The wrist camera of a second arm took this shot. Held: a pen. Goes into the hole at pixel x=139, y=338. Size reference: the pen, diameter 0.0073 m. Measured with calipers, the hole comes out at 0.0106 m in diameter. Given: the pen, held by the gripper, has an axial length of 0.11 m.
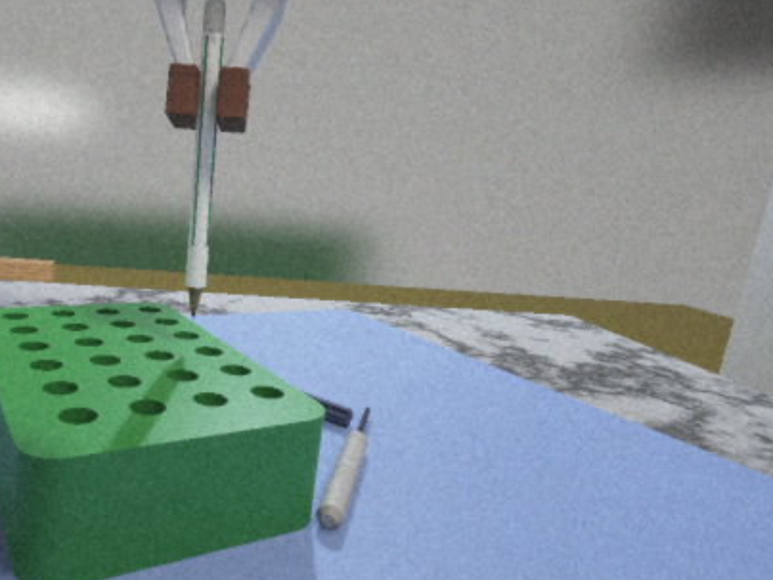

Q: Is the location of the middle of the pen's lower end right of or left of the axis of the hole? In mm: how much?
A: Right, 19.6 mm

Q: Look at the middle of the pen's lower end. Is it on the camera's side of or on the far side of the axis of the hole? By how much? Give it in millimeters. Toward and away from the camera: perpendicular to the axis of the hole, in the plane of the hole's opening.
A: Hard to tell from this view: probably between 11.0 mm to the camera's side and 1.0 mm to the camera's side. I'd look again from closer, or from another side.

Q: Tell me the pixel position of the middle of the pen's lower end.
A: (193, 318)

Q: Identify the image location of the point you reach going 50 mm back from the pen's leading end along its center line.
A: (202, 181)

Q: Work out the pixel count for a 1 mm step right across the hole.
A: 2.6

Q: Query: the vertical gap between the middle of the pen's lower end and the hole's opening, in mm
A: 10.6 mm

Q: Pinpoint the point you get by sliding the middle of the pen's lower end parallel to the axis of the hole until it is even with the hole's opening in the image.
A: (191, 345)
